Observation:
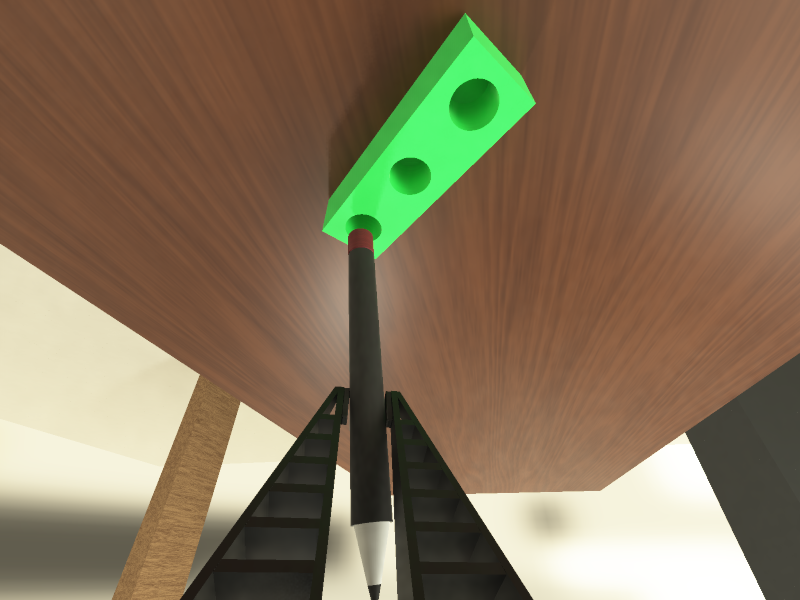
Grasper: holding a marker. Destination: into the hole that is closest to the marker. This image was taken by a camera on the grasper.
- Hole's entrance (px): (363, 228)
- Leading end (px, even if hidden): (360, 236)
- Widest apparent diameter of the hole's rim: 37 px
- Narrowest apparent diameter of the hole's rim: 28 px
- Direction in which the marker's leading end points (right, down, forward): [-0.10, -0.80, 0.59]
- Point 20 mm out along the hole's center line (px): (360, 256)
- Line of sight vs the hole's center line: 41.3 degrees
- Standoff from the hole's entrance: 7 mm
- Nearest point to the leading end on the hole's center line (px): (362, 238)
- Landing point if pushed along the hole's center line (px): (361, 227)

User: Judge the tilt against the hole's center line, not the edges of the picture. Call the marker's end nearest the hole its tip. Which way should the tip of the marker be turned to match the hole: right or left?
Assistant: Right
